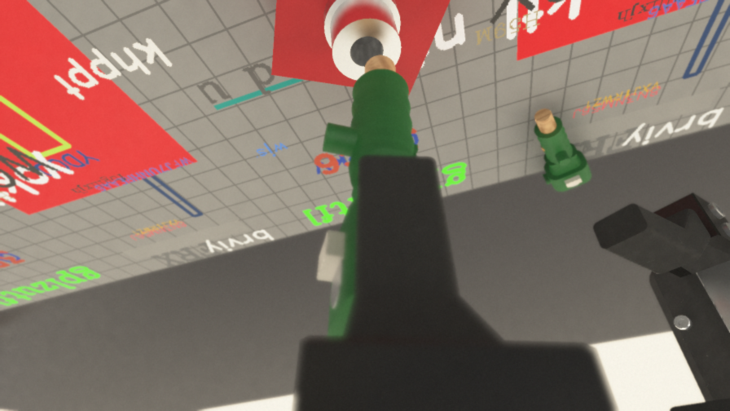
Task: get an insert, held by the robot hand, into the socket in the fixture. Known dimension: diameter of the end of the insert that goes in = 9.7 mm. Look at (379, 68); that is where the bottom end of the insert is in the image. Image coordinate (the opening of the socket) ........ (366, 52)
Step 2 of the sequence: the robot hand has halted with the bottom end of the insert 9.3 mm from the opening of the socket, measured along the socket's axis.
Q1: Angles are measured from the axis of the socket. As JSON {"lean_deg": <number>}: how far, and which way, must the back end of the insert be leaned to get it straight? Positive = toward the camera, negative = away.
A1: {"lean_deg": -5}

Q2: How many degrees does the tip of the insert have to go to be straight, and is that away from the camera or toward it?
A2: 5°, toward the camera

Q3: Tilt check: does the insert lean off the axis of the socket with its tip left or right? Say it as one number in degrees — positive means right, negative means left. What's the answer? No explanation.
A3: +6

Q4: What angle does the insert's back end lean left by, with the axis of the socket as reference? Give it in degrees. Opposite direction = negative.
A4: +6

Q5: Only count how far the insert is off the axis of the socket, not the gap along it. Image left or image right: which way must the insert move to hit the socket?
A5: Image left

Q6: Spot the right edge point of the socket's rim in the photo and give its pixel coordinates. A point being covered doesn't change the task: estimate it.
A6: (383, 48)

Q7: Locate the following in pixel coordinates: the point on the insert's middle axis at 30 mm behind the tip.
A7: (381, 132)

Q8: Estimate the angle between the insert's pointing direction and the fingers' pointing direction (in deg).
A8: 0 deg

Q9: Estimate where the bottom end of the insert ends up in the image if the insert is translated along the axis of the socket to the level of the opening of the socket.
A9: (376, 51)

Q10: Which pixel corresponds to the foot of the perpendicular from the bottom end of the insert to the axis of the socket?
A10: (369, 69)
